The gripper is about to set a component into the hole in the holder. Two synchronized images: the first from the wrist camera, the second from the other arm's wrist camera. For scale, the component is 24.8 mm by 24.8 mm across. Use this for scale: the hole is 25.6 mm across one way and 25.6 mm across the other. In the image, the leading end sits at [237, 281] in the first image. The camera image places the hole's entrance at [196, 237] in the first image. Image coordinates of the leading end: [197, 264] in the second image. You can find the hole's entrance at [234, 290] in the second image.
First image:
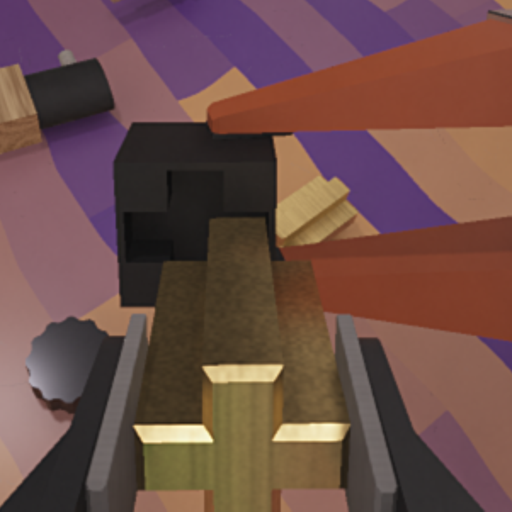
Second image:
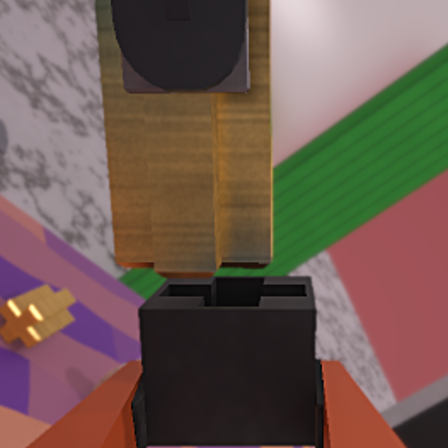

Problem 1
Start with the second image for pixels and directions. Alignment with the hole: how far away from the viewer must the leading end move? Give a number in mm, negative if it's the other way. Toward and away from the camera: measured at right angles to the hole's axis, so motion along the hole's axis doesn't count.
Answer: 6.5

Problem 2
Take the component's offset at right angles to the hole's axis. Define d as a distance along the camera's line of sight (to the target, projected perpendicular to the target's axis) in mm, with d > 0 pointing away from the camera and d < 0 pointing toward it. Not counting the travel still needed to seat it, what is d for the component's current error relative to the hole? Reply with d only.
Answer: -6.5

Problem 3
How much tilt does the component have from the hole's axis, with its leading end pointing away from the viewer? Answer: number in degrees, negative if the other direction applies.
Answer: 1

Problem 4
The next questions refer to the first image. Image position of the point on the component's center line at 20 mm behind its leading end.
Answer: [239, 351]

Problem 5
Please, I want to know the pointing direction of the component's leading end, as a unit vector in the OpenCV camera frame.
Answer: [-0.01, -0.26, 0.96]

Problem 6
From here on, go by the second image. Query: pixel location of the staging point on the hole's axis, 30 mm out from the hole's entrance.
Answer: [230, 113]

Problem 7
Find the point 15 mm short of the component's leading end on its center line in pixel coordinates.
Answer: [193, 171]

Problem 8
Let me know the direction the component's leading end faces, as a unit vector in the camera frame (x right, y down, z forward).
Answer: [0.00, 0.95, 0.30]

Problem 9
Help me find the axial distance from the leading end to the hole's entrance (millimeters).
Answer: 5.9 mm

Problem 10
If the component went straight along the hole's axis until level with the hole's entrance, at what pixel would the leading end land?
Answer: [199, 299]

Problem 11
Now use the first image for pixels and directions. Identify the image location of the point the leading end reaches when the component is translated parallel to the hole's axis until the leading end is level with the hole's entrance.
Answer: [237, 264]

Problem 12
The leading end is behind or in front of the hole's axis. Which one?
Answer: behind

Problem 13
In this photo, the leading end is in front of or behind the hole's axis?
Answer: behind
